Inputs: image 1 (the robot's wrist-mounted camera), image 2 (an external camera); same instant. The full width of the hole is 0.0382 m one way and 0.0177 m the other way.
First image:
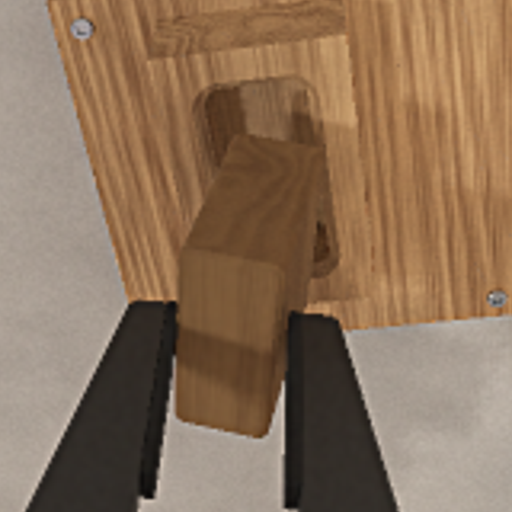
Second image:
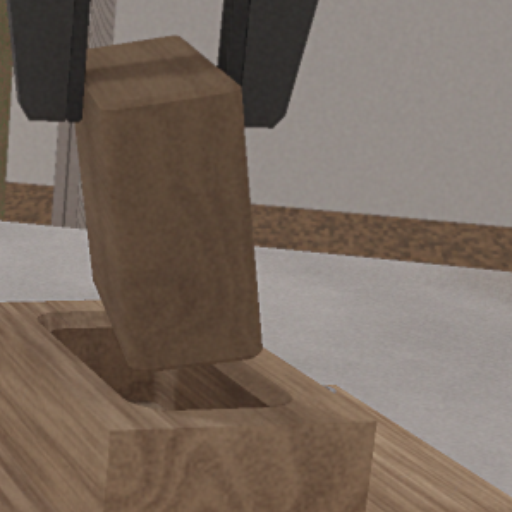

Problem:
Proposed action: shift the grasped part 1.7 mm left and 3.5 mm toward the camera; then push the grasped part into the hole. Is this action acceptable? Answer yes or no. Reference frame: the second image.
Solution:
No. That move goes the wrong way. Tilt the grasped part's rear end 9.9 degrees right and 5.7 degrees away from the camera, pivoting on its leading end. Turn it 12.9 degrees counterclockwise, as seen from its rear end. Shift the grasped part 1.7 mm left and 3.5 mm away from the camera. Then slide it straight in.
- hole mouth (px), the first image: (269, 186)
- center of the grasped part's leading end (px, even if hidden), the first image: (272, 225)
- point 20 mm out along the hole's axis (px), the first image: (266, 250)
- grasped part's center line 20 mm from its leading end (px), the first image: (245, 296)
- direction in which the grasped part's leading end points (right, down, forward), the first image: [0.23, -0.61, 0.76]
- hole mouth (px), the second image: (154, 354)
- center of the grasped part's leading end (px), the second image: (170, 316)
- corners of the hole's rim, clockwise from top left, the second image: (44, 315), (160, 313), (284, 401), (147, 405)
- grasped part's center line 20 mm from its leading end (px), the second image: (156, 170)
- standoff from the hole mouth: 6.5 mm
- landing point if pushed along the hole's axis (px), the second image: (166, 363)
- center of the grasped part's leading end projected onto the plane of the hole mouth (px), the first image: (272, 205)
